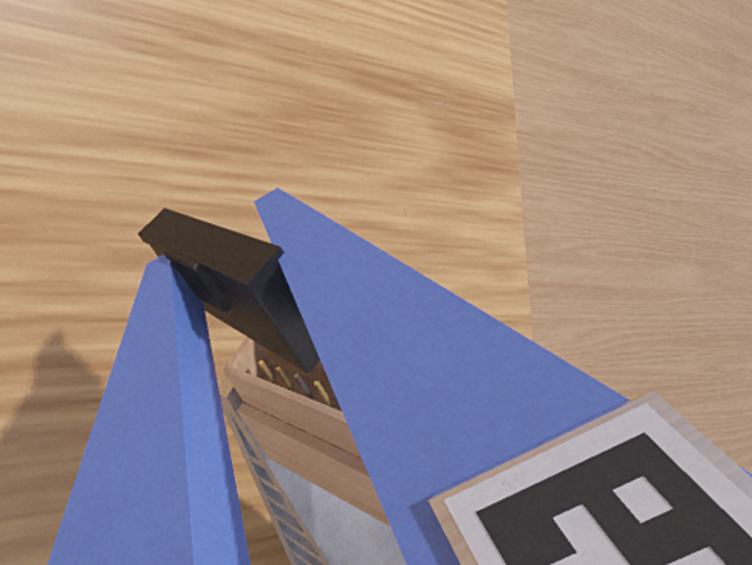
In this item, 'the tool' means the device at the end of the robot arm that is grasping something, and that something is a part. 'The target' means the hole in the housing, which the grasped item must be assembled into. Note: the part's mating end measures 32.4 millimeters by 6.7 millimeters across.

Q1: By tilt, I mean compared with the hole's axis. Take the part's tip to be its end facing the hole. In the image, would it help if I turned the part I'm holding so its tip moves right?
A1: No
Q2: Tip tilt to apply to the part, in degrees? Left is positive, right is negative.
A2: +3°
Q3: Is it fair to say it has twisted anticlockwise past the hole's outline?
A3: No
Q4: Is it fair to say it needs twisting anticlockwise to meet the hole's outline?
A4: Yes
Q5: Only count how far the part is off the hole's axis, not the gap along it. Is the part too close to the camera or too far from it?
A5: Too far
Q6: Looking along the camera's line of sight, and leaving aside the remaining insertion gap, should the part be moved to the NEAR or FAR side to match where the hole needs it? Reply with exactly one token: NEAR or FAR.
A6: NEAR
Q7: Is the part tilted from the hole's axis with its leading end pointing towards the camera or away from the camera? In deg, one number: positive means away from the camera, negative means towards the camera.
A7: 1
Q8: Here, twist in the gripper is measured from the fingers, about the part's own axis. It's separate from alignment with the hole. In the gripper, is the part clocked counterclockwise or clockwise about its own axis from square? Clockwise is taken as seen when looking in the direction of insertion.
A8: Counterclockwise
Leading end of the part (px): [254, 318]
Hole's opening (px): [312, 376]
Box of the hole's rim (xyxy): [231, 335, 417, 434]
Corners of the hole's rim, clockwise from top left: [252, 335], [417, 388], [396, 434], [231, 366]
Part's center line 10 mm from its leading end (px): [223, 275]
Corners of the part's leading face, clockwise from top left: [214, 278], [337, 339], [310, 376], [191, 303]
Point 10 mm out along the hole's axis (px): [283, 331]
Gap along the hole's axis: 11.0 mm
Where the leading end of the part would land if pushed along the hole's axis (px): [284, 366]
